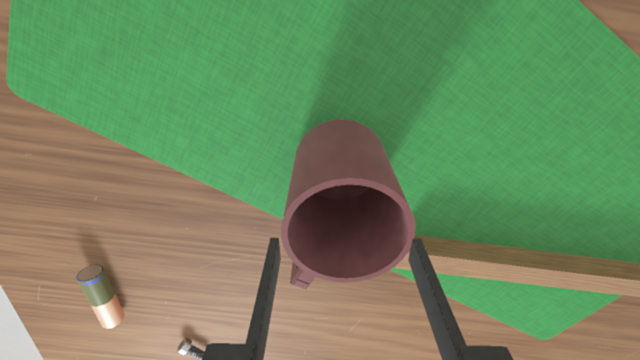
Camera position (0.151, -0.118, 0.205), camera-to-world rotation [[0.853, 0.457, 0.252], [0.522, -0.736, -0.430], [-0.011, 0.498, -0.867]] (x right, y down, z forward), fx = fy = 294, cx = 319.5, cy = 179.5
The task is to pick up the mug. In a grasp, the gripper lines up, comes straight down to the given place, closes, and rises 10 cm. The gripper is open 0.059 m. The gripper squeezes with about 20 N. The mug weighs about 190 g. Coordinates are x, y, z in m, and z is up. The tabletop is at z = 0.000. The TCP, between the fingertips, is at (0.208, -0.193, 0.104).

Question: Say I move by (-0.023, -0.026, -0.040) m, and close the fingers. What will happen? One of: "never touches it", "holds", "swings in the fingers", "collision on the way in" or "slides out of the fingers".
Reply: holds

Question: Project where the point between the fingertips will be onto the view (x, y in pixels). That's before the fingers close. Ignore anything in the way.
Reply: (283, 213)
